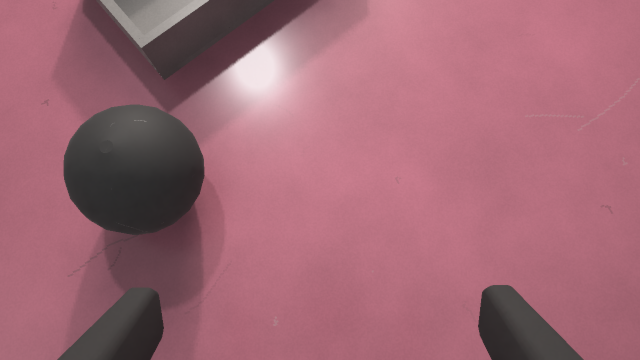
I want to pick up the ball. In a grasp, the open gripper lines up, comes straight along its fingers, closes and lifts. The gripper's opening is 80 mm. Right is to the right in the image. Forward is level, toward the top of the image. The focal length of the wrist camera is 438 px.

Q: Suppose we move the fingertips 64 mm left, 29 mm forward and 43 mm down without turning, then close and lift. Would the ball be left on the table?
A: Yes.
